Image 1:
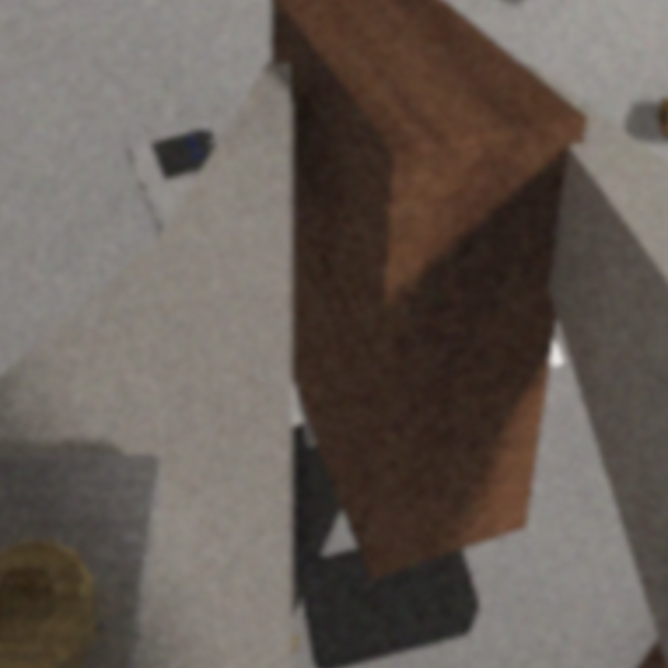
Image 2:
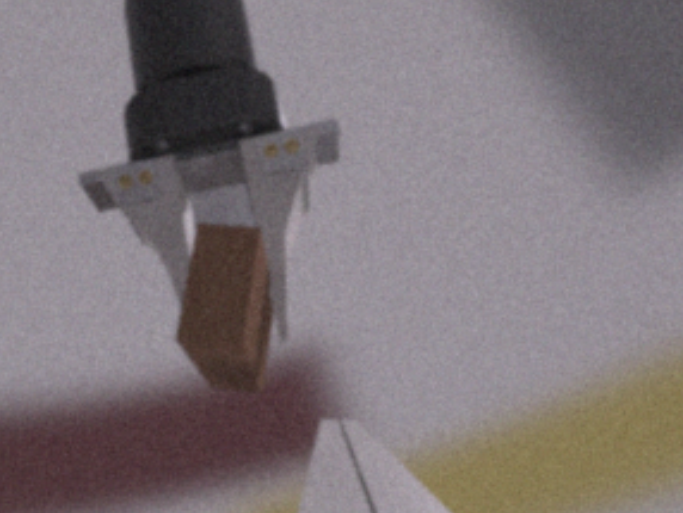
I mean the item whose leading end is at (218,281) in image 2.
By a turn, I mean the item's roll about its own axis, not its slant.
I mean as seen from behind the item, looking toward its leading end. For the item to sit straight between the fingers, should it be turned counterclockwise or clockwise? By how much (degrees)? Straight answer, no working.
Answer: 18° clockwise
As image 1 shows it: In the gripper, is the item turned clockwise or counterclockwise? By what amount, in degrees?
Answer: 18° counterclockwise
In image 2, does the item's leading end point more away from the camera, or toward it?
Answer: Toward
